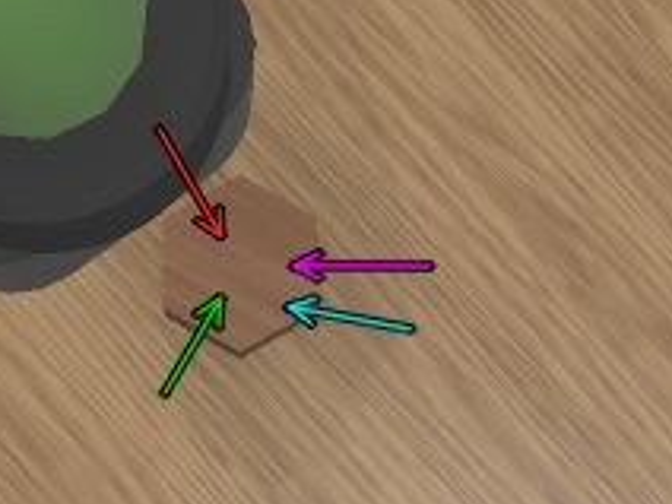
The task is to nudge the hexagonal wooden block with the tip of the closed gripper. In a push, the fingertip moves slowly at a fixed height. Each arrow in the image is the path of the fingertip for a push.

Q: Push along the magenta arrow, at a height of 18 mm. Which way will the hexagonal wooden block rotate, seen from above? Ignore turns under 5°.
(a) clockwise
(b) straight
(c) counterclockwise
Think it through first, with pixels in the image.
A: The push goes from (430, 266) to (294, 265).
In the image, it goes mostly left.
The center of mass is at (240, 268).
The push's line passes through the center of mass.
Pushing left, through the center of mass, slides it with almost no turn.
Answer: b
